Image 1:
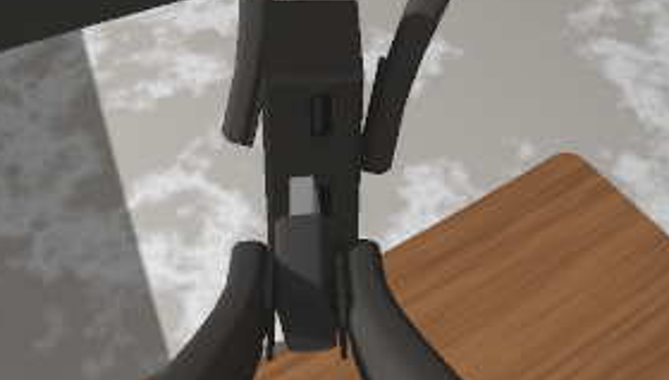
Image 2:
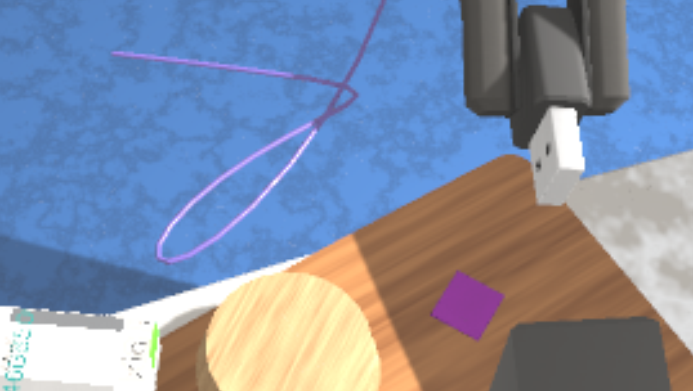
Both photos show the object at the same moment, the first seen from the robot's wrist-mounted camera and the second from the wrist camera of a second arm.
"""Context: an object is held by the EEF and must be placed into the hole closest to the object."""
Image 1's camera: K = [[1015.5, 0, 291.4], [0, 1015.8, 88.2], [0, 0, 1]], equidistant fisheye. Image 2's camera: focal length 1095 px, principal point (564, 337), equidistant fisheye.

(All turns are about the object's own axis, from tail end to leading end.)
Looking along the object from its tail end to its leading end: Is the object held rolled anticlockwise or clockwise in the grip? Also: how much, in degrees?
anticlockwise, 8°
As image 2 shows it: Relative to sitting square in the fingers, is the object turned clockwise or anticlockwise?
clockwise
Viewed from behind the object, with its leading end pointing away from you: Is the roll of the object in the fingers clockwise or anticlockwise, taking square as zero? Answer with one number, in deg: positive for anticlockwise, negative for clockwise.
8
